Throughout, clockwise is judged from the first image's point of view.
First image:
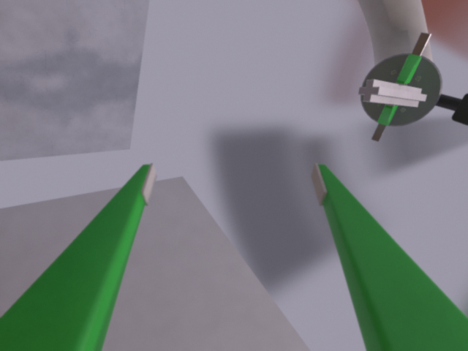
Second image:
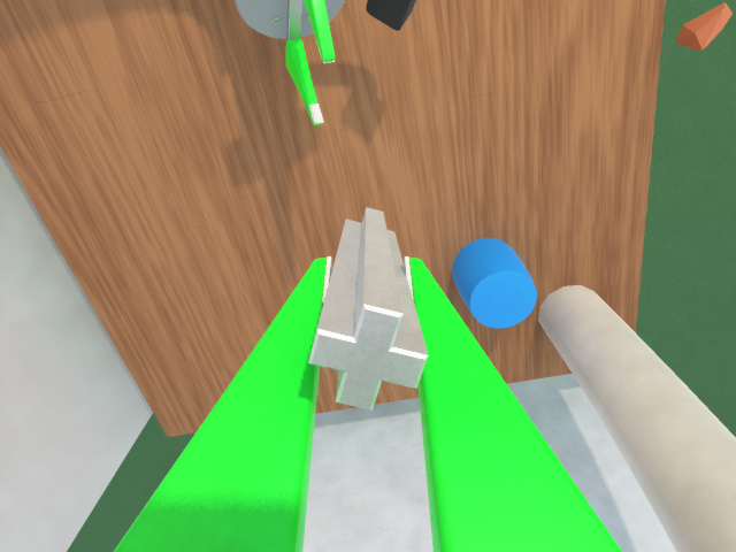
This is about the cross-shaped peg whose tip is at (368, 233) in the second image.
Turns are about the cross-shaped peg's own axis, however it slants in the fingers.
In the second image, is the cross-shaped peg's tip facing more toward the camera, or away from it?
Away

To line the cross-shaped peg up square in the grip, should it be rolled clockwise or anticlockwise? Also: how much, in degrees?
Clockwise, 15 deg

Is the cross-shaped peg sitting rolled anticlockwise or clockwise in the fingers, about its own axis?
Anticlockwise
